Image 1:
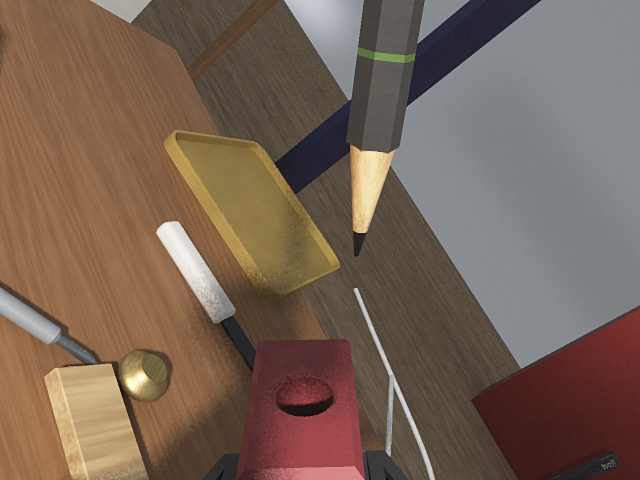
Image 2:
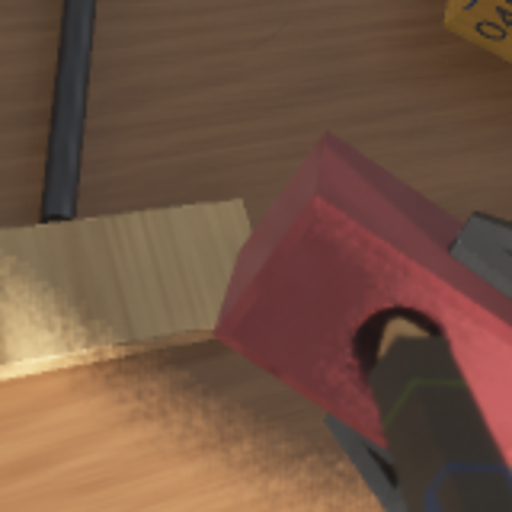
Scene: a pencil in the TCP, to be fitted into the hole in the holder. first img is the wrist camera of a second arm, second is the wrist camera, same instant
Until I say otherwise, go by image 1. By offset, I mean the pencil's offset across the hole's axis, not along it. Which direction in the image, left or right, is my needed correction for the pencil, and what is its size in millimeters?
Left, 11.6 mm
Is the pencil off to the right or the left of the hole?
It's off to the right.
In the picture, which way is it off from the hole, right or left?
right
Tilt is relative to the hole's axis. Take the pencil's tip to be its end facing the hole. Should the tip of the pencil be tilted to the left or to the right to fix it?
The tip should be tilted to the right.
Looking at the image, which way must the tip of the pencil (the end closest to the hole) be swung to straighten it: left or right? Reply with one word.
right
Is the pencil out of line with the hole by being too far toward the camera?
No
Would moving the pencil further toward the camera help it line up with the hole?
Yes
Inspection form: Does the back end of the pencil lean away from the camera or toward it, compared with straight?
The back end leans 2° toward the camera.
